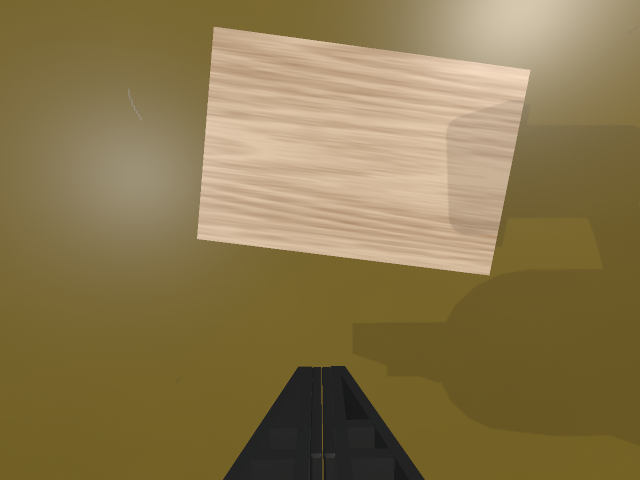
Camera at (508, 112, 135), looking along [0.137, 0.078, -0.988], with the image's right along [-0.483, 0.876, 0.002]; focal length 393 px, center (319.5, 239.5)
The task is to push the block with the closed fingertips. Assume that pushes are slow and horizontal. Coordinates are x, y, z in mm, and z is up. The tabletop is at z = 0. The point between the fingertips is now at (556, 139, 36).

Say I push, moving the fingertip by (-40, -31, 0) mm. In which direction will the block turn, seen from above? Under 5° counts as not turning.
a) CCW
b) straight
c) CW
c

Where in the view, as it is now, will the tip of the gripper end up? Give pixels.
(291, 203)

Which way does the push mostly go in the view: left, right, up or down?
up
